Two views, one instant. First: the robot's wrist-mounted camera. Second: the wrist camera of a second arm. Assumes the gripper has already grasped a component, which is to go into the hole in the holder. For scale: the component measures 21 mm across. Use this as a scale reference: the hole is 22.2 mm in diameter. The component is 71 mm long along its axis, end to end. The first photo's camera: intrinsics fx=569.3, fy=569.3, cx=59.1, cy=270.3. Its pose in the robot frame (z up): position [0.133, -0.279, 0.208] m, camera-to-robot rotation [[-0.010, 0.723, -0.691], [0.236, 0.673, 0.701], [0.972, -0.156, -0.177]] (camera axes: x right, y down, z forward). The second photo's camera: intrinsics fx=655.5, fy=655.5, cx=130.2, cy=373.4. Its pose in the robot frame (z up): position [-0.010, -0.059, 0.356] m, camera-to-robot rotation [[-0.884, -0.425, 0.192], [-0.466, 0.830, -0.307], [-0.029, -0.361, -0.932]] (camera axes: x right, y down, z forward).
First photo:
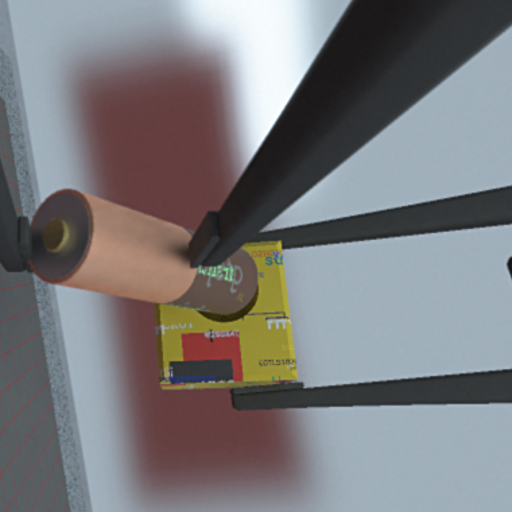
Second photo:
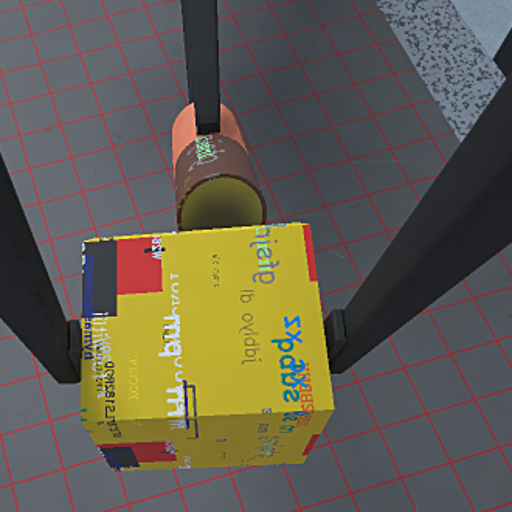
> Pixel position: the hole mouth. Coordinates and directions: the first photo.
(222, 288)

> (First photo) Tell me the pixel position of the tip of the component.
(225, 279)

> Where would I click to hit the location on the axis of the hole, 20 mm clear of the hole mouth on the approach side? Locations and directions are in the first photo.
(227, 273)

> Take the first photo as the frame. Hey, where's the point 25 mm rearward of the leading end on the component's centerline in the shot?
(177, 267)

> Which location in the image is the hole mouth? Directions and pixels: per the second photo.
(228, 272)

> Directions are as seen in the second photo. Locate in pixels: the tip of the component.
(221, 217)

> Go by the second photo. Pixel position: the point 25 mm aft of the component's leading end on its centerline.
(214, 181)

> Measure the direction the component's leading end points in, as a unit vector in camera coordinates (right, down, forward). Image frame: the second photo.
[-0.03, 0.58, -0.82]

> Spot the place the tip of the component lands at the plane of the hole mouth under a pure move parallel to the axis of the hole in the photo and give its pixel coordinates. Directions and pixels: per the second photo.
(225, 272)

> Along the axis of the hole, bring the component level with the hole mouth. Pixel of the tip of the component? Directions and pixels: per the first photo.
(222, 290)

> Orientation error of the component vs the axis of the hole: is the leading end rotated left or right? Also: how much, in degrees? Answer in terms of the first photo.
34° right

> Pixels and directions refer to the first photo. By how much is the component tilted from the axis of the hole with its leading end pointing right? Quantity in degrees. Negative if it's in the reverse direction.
+34

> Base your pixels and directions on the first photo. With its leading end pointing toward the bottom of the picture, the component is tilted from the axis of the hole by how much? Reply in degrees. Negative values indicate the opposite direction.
-2

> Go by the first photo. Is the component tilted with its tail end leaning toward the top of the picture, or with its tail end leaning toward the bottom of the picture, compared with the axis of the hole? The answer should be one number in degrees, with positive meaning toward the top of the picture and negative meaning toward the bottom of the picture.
-2
